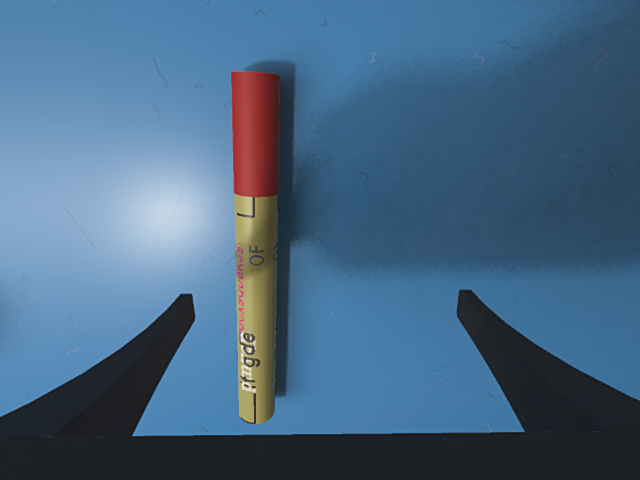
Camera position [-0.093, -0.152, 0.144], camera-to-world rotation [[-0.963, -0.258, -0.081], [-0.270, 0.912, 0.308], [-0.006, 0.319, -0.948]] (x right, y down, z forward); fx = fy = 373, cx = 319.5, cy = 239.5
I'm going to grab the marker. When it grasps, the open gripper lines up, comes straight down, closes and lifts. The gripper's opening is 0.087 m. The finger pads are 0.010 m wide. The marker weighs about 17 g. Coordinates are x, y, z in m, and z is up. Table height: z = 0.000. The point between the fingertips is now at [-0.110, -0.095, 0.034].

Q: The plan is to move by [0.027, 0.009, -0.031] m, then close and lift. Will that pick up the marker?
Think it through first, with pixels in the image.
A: Open fingertips: [151, 272] and [362, 269]
Their height above the table: 0.002 m
Way in: clear.
The fingers overlap it by 0.014 m from their tips.
Width at the pads: 0.016 m
Once gripped, the pads press on it head-on.
Weight: about 17 g
Center of mass: [256, 266], 0.004 m horizontally from the middle of where it's gripped
The pads can hold that.
Answer: Yes

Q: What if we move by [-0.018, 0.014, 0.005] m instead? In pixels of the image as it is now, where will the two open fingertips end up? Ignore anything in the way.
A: [234, 360] and [496, 357]

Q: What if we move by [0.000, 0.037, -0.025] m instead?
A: [198, 351] and [403, 349]

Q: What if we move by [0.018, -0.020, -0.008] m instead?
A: [158, 230] and [421, 225]
